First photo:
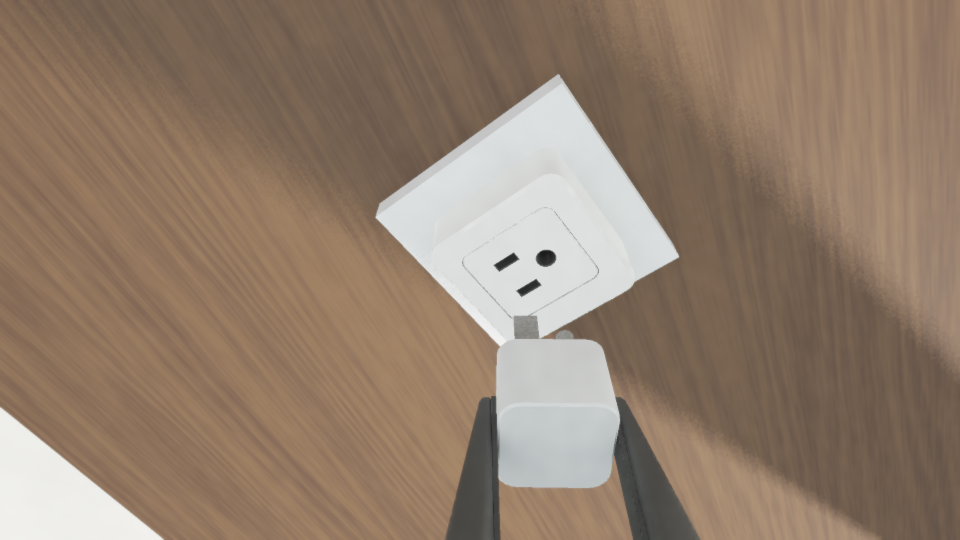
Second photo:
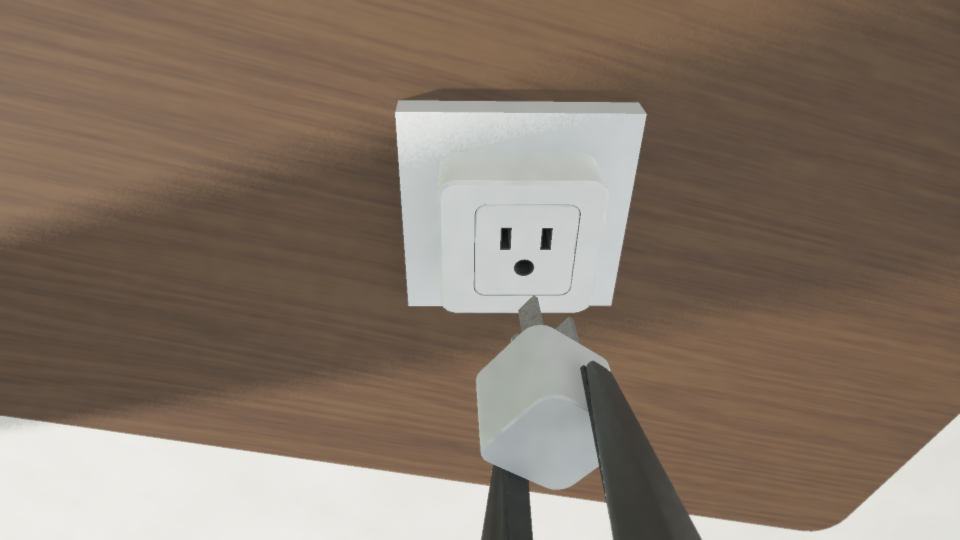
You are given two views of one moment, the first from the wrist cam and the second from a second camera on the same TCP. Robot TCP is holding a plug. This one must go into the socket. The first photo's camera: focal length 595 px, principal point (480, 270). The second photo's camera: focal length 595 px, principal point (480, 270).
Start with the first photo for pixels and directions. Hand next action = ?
Turn the plug 37° anticlockwise, as seen from its back end. Shift the plug 1.1 mm to the left. Then push it straight in.
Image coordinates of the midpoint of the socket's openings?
(530, 267)
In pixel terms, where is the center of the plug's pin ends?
(542, 335)
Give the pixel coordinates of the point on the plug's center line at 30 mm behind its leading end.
(552, 416)
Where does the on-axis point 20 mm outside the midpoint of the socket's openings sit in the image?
(535, 304)
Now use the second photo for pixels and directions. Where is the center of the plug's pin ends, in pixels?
(533, 325)
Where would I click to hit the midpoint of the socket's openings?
(525, 252)
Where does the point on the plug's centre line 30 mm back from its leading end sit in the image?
(549, 412)
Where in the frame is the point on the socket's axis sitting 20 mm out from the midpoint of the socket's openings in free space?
(530, 291)
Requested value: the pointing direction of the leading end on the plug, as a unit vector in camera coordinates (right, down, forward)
[-0.05, -0.59, 0.81]
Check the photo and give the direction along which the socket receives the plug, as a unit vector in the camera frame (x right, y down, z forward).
[-0.02, -0.58, 0.81]
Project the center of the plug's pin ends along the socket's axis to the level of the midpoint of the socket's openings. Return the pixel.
(522, 255)
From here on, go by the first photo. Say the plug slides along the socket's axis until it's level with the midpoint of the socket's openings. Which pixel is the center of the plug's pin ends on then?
(534, 267)
